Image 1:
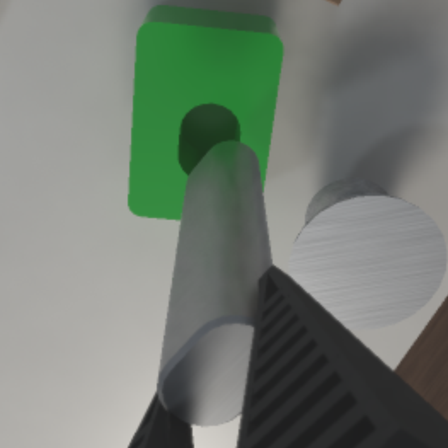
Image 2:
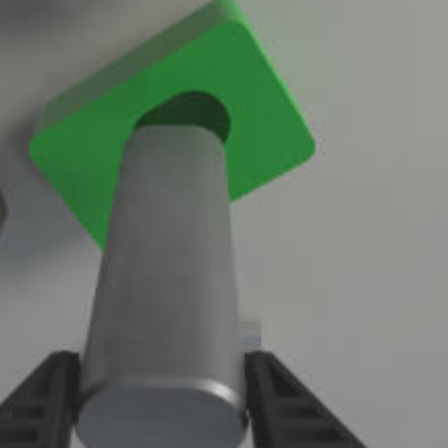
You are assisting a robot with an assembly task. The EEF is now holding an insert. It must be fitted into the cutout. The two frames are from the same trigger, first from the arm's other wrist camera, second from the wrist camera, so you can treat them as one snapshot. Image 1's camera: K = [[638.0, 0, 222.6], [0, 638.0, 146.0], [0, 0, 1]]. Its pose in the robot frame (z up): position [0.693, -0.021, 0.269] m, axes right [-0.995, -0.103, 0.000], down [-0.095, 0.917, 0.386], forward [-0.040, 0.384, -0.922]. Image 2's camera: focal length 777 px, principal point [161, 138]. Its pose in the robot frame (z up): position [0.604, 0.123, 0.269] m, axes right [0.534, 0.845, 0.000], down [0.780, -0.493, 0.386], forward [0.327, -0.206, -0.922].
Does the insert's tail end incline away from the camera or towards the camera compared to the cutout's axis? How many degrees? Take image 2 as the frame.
away, 2°

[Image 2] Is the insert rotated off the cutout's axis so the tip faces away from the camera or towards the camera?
towards

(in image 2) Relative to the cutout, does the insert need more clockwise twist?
No.

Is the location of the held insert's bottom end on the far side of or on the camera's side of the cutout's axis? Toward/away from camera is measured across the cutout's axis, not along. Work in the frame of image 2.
camera's side

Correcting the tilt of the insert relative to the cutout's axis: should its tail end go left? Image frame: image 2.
no

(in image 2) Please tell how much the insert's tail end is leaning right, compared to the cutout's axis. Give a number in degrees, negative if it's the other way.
-2
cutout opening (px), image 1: [209, 143]
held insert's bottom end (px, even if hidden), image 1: [222, 176]
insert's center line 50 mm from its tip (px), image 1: [221, 244]
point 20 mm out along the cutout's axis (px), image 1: [207, 164]
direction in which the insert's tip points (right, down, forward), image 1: [0.00, -0.34, 0.94]
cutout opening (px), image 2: [180, 133]
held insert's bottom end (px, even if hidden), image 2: [173, 155]
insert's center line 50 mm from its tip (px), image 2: [168, 248]
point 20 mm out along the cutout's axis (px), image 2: [181, 158]
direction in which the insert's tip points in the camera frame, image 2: [0.03, -0.42, 0.91]
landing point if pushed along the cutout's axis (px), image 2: [172, 119]
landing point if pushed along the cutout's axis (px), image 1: [222, 145]

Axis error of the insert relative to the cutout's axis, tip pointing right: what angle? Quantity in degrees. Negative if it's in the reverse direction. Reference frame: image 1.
0

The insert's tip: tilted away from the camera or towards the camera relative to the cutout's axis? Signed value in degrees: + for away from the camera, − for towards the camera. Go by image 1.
3
